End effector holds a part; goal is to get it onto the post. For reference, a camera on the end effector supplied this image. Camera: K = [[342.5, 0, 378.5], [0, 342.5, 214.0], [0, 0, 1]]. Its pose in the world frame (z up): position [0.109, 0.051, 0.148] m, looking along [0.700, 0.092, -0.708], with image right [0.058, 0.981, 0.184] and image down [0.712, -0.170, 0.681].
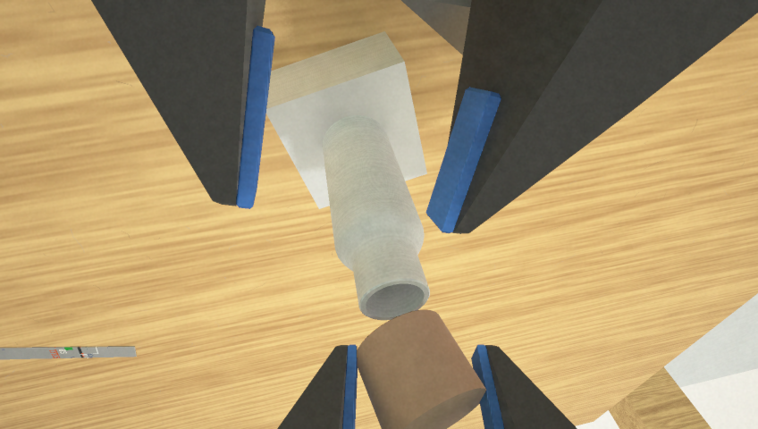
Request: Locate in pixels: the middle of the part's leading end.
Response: [398, 339]

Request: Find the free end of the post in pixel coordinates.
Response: [395, 301]

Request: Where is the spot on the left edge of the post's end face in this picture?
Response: [359, 310]

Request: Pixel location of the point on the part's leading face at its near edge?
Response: [393, 317]

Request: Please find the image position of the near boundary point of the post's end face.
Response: [390, 281]

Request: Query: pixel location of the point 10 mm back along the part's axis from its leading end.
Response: [418, 378]

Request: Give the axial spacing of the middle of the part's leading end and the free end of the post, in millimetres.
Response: 6 mm

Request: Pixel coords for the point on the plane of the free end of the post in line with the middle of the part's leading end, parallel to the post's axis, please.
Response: [393, 316]

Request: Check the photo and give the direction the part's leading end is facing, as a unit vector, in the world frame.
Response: [0.00, -0.23, -0.97]

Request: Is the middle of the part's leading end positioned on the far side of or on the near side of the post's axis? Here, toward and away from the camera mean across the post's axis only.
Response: Far side

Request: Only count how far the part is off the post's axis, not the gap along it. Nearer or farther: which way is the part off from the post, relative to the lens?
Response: Farther

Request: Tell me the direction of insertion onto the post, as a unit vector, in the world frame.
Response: [0.00, 0.00, -1.00]

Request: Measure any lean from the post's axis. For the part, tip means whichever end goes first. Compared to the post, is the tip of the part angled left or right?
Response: Left.

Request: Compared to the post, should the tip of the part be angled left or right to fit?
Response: Right.

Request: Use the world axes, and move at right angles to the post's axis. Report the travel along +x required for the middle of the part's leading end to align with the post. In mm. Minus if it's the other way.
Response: -7

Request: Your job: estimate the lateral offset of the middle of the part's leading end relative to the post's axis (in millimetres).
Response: 7 mm
